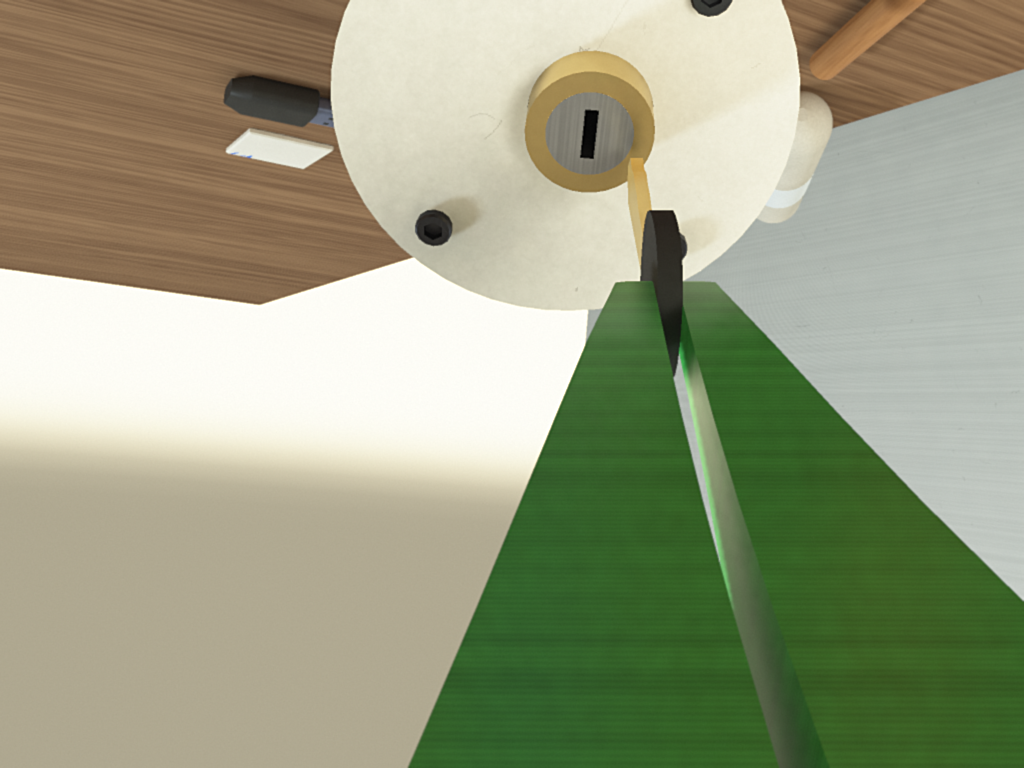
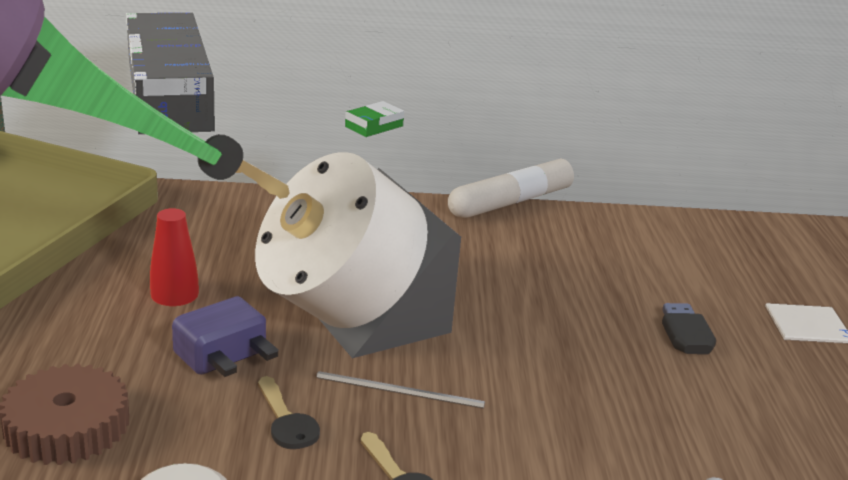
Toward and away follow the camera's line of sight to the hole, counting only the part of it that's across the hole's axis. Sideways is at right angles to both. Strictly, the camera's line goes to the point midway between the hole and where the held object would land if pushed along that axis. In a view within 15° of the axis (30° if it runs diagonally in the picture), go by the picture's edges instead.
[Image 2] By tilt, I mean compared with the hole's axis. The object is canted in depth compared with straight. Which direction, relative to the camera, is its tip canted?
Toward the camera

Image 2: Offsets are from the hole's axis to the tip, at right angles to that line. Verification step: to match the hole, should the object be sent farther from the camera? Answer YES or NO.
NO

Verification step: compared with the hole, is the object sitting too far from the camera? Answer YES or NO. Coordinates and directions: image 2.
YES

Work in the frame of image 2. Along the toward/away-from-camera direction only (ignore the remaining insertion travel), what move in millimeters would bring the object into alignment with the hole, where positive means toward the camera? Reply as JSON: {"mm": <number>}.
{"mm": 6.9}

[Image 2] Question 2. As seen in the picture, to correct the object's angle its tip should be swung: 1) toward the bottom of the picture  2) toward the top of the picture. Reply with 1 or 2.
1

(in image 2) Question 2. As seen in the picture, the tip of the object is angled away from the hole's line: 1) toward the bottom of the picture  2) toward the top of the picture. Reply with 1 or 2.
2

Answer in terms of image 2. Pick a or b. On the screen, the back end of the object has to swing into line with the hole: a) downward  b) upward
b

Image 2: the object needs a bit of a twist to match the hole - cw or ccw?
cw

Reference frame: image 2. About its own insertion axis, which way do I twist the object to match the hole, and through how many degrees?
Clockwise, through 4 degrees.

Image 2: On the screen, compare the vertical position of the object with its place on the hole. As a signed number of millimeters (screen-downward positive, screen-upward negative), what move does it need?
+4.4 mm
